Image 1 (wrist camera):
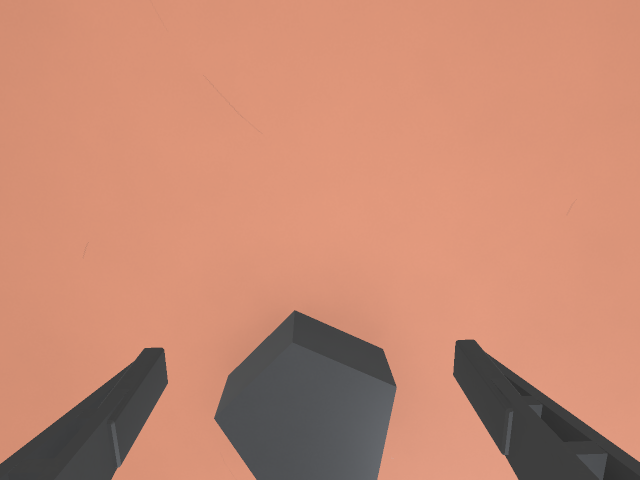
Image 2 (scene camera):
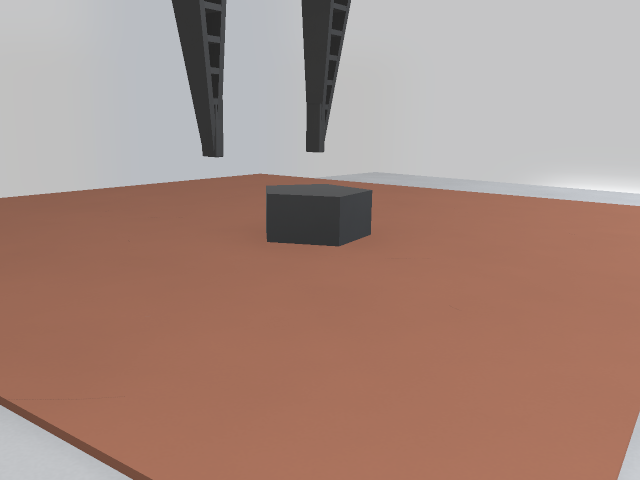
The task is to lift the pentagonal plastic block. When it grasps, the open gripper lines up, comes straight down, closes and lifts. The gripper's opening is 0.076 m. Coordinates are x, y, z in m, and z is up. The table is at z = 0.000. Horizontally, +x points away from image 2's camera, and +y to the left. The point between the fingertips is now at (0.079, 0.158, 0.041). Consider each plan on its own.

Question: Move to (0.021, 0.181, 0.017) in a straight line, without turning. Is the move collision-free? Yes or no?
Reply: No

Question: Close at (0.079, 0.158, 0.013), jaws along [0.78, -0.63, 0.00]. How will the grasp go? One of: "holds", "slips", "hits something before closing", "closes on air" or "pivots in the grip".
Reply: slips

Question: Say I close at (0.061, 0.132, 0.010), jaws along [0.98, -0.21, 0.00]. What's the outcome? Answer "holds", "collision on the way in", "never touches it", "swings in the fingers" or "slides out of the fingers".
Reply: holds

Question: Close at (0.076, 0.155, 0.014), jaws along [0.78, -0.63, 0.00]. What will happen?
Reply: A finger catches its edge, and pushes it aside.

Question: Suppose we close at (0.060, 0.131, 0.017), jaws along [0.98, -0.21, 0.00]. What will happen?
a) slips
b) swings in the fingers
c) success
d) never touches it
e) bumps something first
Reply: c

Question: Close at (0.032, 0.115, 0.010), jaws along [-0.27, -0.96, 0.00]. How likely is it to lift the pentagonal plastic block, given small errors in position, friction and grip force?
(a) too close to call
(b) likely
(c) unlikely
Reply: c

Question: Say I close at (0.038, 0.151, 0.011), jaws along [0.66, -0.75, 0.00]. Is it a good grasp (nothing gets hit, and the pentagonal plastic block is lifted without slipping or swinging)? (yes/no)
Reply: no

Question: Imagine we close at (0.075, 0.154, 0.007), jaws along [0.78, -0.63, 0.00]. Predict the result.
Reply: It slips out as the fingers close.

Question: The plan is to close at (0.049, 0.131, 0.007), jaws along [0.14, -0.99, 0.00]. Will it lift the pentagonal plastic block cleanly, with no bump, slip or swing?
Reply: Yes.

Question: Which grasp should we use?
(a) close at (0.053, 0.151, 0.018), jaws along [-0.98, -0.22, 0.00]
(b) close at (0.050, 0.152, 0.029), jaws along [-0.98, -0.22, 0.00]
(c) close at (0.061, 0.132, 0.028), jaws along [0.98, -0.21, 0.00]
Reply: (a)

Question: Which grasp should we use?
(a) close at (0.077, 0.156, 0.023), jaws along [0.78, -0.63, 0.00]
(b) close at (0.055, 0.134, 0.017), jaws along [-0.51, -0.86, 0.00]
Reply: (b)
